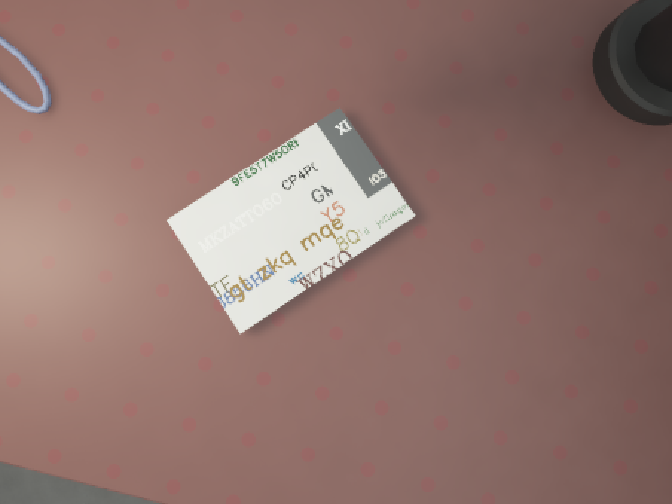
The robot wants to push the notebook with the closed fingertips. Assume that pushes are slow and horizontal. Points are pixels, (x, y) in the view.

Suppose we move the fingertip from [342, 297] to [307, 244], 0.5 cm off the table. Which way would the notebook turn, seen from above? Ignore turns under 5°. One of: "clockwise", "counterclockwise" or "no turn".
no turn

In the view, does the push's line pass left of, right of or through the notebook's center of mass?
Through it
